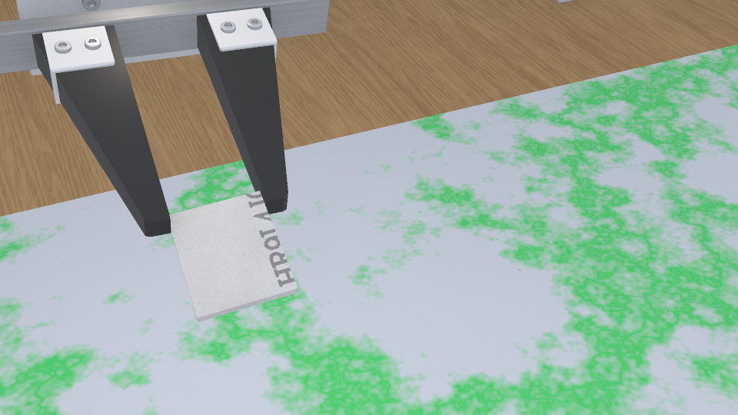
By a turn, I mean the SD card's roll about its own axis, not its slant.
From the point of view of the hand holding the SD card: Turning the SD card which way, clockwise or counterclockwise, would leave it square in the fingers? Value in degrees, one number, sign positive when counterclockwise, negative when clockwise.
7

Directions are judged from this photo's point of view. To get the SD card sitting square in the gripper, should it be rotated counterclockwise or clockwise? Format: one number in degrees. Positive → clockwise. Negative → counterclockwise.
7

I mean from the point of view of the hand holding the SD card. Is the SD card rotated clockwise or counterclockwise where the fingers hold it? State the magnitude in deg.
7 degrees clockwise
